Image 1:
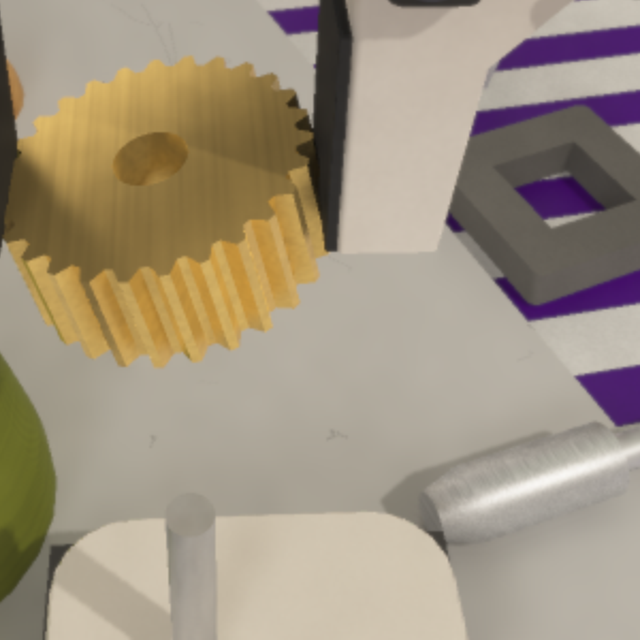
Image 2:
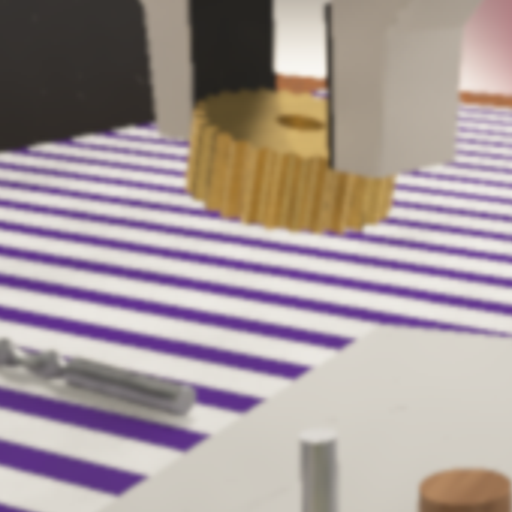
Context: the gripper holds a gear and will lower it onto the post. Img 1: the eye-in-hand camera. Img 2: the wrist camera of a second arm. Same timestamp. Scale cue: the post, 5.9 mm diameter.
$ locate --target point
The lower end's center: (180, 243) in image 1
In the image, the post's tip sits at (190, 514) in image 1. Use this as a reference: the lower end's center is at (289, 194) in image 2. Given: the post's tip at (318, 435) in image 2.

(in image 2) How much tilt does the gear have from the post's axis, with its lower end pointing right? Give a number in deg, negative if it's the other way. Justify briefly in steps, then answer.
Lower end at (289, 194)
10 mm back along its center line: (299, 132)
If it were straight, that would be at (287, 129)
The difference has a component of 11.3 px right
At about 6.91 px/mm, that's 11.3 / 6.91 = 1.6 mm
Its rear end leans asin(1.6 / 10) = 9° that way, so its lower end points left
So: -9

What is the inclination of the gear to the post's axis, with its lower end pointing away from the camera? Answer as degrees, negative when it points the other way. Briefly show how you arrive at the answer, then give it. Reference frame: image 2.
If it were straight, the gear would be seen about 78° from end-on
It's seen about 69° from end-on
Its rear end leans 78 - 69 = 9° toward the camera, so its lower end points away from the camera
So: 9

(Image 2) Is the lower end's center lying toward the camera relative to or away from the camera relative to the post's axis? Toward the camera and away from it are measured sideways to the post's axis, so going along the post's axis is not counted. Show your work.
Image 2: lower end at (289, 194), post at (318, 435)
Image 1: lower end at (180, 243), post at (190, 514)
Let g be the gap along the axis, d the offset away from image 2's camera, and s the offset to the right in image 2
s ≈ -3.3 mm
In image 2 it looks 35.8 mm out along the axis: 0.93 g + 0.36 d = 35.8
In image 1 it looks 25.5 mm out along the axis: 0.55 g - 0.56 d - 0.62 s = 25.5
Solving: g = 39.6 mm, d = -3.0 mm
So: Toward

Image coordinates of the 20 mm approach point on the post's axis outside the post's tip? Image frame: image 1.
(186, 404)

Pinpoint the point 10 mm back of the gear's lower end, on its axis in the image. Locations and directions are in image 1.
(154, 170)

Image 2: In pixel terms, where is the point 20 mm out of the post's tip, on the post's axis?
(315, 312)

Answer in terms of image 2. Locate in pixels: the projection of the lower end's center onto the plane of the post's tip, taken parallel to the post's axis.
(296, 443)

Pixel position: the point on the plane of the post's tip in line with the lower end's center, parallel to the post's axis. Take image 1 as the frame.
(189, 482)

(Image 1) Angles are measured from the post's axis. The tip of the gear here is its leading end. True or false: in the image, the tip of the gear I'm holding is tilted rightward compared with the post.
True
